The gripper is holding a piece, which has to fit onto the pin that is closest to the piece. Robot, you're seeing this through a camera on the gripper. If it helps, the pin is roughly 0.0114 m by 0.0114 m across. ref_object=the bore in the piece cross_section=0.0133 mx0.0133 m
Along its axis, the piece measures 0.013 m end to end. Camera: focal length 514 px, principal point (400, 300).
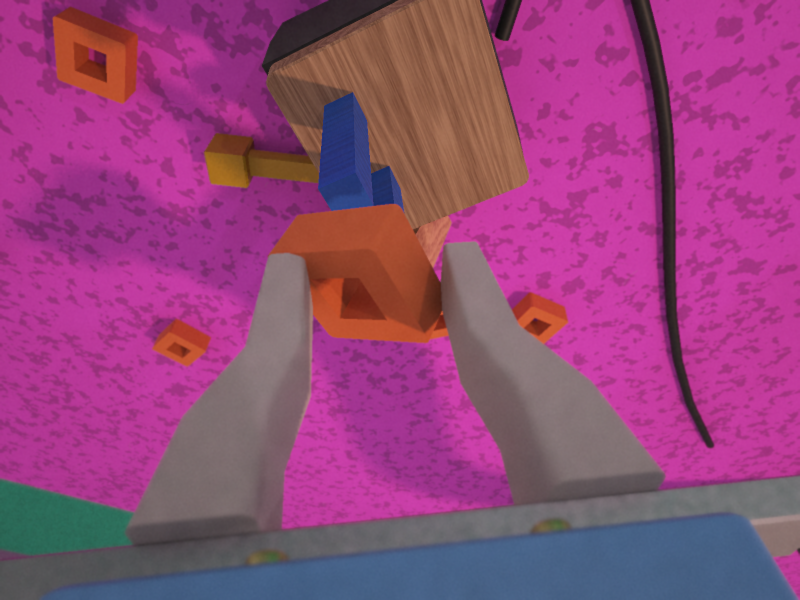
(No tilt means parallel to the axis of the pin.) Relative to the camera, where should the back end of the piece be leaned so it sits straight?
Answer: Toward the camera

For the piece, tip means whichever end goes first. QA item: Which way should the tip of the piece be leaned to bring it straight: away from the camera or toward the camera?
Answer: The tip should be leaned 12° away from the camera.

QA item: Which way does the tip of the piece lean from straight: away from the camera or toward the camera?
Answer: The tip leans 12° toward the camera.

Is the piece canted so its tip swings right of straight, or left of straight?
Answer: Right

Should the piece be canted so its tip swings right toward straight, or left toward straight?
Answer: Left

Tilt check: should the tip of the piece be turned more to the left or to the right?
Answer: left

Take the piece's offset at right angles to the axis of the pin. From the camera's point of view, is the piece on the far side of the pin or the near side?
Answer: The near side

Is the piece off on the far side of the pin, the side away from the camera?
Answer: No

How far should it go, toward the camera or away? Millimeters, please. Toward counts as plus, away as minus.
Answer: -3 mm

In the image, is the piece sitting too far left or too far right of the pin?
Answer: Right

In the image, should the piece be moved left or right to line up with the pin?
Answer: Left

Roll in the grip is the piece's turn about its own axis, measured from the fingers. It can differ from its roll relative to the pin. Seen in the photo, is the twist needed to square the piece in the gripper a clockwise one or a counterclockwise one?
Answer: It's a clockwise twist.

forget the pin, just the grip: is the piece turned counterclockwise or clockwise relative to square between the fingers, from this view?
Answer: counterclockwise
